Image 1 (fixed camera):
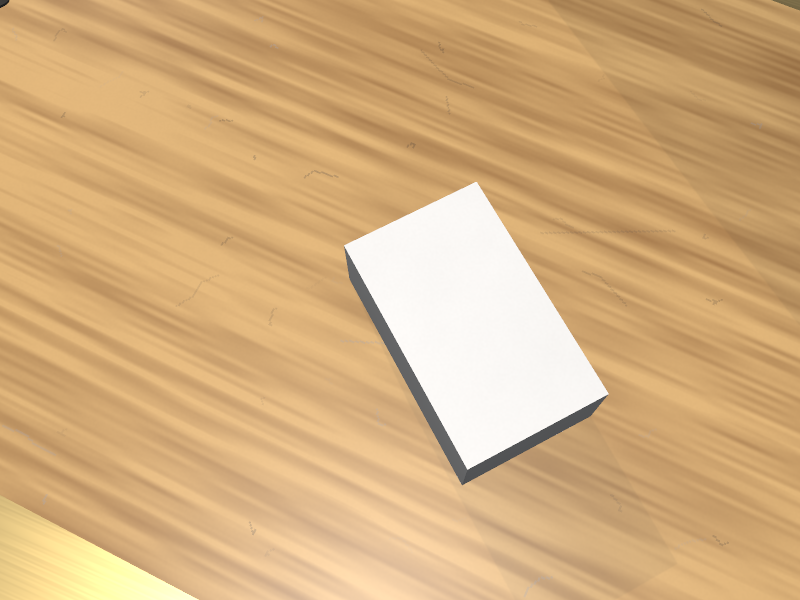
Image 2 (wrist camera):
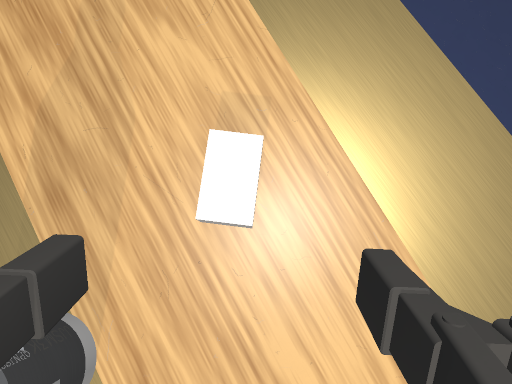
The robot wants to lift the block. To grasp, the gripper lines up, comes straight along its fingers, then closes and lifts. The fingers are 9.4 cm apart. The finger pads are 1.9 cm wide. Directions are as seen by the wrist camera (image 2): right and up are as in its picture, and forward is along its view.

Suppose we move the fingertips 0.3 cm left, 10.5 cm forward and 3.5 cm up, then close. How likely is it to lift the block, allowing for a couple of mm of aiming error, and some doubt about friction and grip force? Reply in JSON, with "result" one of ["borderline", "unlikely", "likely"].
{"result": "borderline"}
